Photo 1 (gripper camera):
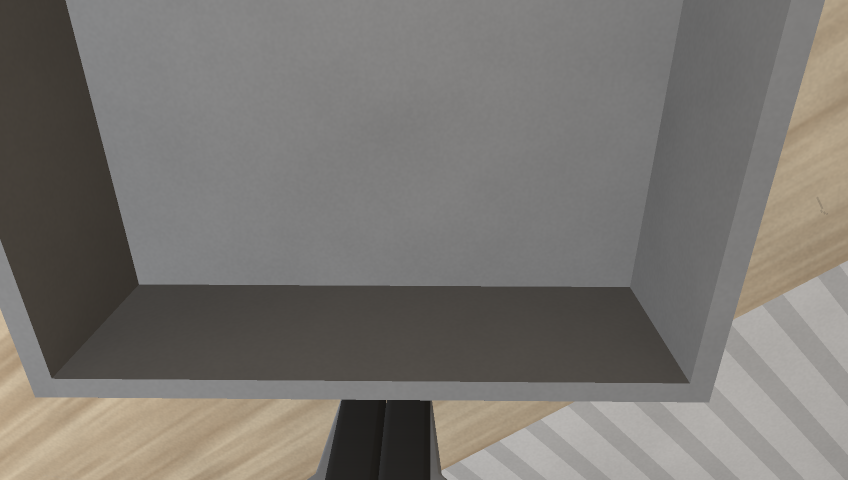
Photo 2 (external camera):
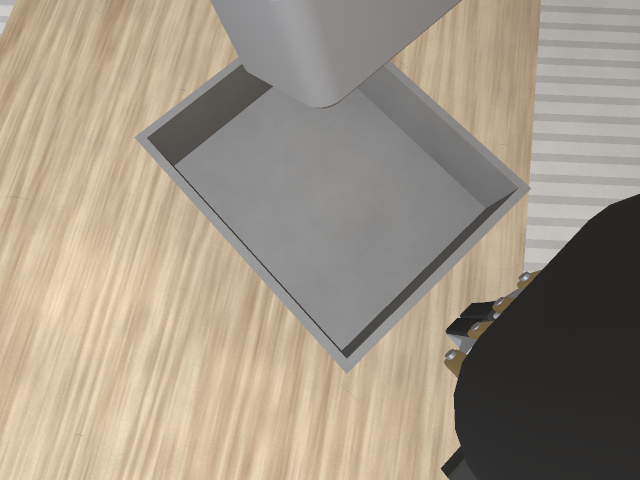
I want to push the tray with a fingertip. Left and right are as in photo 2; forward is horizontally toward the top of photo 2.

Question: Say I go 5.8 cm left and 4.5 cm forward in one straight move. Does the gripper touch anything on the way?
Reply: Yes.
